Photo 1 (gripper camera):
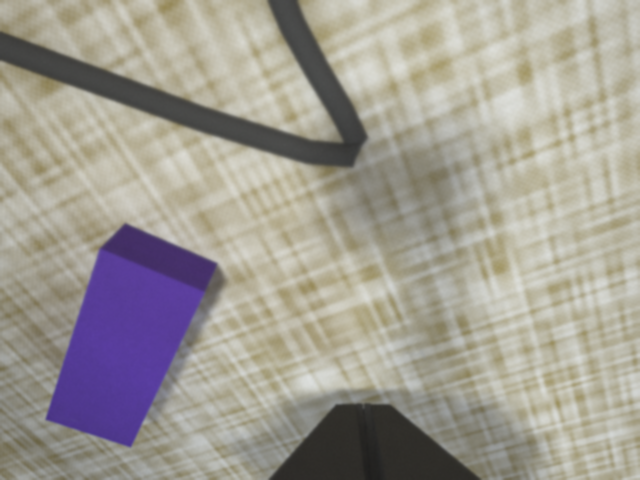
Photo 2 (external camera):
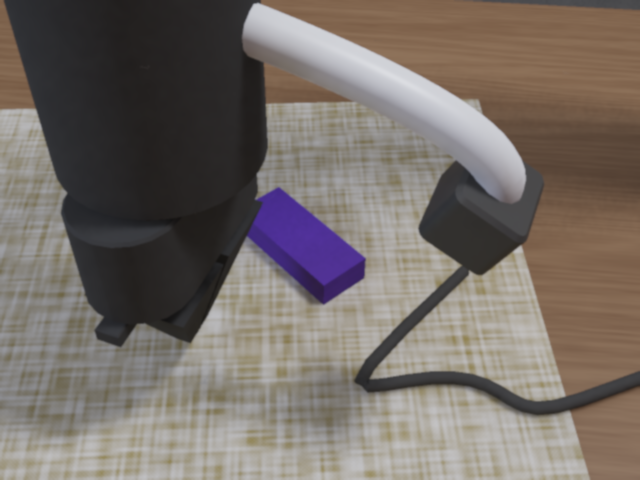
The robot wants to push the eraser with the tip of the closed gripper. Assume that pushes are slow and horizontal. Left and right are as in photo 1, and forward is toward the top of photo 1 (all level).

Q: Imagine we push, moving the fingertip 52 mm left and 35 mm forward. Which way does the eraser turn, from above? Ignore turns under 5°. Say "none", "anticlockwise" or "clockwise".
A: anticlockwise

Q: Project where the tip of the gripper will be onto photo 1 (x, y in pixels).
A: (154, 304)

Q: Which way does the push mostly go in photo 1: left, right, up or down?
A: left
